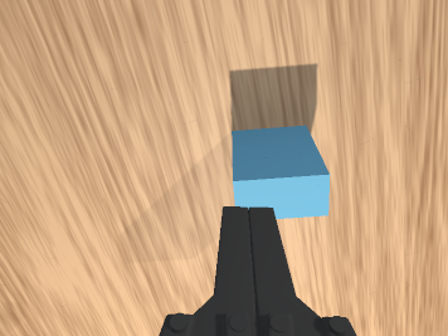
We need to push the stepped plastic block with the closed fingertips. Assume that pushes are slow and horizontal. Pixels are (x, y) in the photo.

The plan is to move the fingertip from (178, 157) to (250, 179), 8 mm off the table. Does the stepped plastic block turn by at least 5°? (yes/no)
yes
